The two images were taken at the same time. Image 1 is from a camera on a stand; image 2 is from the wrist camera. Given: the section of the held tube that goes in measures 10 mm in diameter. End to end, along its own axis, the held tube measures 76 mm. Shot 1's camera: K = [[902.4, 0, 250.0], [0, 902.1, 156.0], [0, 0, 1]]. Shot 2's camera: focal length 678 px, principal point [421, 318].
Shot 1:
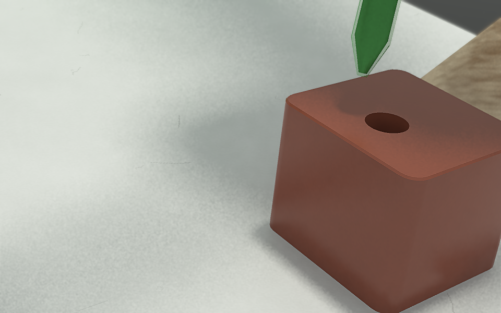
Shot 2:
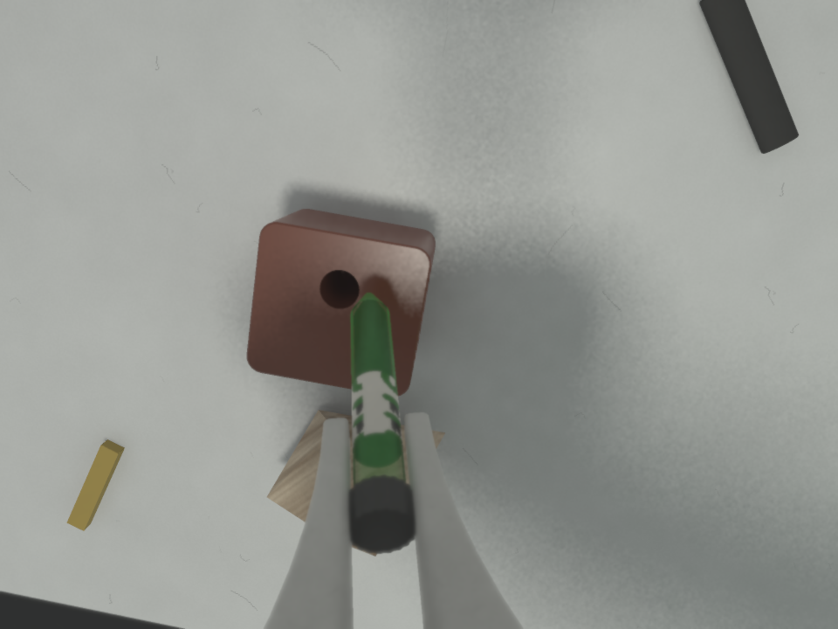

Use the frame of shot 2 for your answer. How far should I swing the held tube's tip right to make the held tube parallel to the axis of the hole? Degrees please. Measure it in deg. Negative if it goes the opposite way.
8
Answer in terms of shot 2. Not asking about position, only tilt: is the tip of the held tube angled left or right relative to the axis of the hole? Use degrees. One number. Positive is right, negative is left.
-8
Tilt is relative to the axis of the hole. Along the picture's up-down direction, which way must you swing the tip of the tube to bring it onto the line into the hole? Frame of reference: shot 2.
Downward
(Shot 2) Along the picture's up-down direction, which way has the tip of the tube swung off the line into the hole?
Upward
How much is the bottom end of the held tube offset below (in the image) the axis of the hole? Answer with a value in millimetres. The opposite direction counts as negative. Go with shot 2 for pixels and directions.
-0.2
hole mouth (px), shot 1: [387, 122]
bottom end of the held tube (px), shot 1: [361, 76]
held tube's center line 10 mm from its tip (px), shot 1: [371, 37]
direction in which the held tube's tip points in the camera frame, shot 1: [-0.22, 0.97, 0.13]
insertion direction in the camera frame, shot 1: [-0.10, 0.87, 0.49]
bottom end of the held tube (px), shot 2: [369, 296]
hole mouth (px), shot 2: [339, 289]
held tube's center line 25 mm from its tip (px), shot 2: [372, 354]
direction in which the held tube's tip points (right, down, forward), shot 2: [-0.09, -0.58, 0.81]
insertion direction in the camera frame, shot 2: [0.05, -0.25, 0.97]
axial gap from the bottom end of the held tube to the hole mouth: 9.2 mm
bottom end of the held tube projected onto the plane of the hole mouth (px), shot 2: [373, 289]
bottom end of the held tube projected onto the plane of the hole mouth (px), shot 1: [356, 108]
